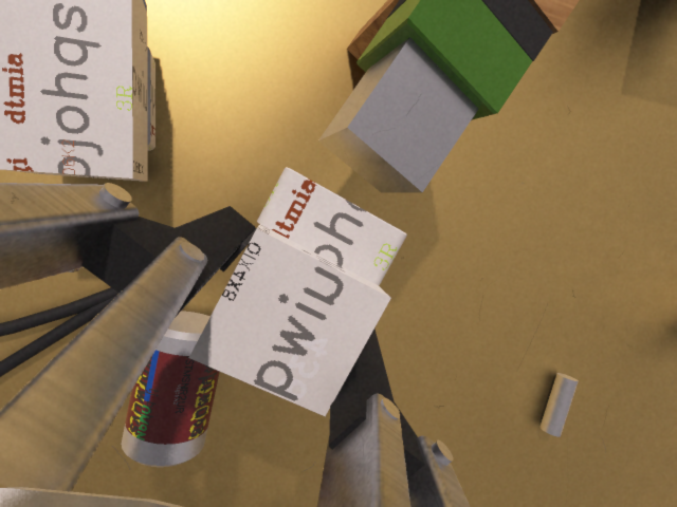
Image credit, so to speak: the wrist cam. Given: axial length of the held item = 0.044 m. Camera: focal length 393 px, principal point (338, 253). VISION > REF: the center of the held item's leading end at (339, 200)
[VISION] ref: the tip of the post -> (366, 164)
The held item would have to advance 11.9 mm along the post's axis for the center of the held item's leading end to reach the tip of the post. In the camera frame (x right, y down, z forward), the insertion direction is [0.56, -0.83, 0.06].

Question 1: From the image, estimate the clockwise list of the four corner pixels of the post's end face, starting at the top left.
(318, 140), (347, 127), (422, 192), (380, 192)
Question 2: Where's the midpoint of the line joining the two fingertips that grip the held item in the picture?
(295, 279)
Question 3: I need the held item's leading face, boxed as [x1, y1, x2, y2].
[284, 165, 410, 235]
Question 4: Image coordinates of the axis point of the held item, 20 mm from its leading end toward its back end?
(305, 264)
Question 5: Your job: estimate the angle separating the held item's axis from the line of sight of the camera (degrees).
87 deg
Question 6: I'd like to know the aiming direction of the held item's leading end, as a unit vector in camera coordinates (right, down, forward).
[0.48, -0.88, -0.06]
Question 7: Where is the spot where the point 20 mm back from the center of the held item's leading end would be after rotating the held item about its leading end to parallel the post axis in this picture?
(298, 260)
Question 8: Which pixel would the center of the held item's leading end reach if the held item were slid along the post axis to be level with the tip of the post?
(363, 165)
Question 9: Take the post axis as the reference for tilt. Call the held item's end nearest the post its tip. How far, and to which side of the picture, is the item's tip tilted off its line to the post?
6° to the left
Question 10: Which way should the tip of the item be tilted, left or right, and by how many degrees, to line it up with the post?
Right, 6 degrees
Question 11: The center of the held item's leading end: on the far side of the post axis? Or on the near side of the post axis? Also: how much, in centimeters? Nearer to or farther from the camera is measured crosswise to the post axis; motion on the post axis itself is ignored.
far side, 0.22 cm
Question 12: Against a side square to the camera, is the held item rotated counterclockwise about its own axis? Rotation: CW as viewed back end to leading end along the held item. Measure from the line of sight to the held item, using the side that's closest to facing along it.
no
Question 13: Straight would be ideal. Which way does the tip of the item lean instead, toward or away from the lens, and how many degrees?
Toward the lens, 7°
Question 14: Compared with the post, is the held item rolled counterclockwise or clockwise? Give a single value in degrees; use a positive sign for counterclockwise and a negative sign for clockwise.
9
